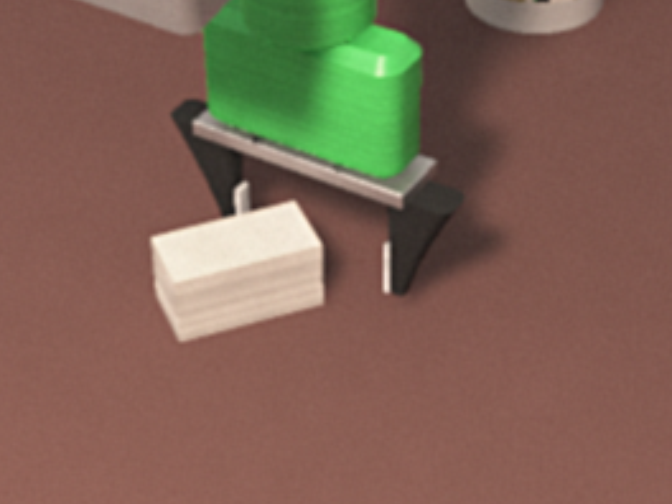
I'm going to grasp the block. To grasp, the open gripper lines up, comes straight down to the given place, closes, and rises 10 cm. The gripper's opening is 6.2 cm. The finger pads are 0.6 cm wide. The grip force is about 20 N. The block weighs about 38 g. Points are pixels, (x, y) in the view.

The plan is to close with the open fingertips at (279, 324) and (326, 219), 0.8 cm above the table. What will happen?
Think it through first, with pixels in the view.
Way in: clear.
The fingers overlap it by 2.0 cm from their tips.
They only catch its edge, so the first finger pushes it aside.
Answer: A finger catches its edge, and pushes it aside.
